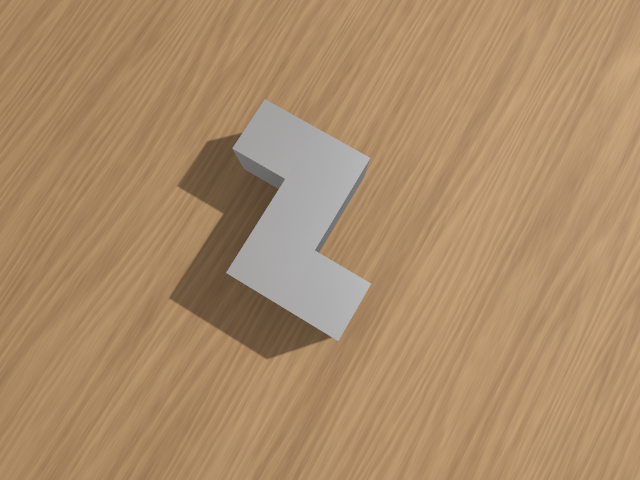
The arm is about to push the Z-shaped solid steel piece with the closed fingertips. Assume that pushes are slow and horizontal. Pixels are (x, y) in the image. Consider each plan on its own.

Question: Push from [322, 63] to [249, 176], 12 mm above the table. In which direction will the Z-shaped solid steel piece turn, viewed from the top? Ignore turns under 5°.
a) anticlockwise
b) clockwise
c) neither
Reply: a

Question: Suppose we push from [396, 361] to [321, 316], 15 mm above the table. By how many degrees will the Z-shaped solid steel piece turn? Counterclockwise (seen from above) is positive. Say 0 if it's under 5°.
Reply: -15

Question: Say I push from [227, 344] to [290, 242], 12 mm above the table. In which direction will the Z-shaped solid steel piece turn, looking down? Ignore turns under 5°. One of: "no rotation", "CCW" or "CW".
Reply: no rotation

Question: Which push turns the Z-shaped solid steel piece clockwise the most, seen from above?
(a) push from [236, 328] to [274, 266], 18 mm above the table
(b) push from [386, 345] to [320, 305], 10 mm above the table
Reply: (b)

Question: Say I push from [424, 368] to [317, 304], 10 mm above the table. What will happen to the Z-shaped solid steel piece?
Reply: It slides, and turns clockwise by about 20° (seen from above).

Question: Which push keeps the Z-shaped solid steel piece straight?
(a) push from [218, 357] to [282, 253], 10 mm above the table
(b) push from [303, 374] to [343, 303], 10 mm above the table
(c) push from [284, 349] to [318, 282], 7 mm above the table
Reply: (a)
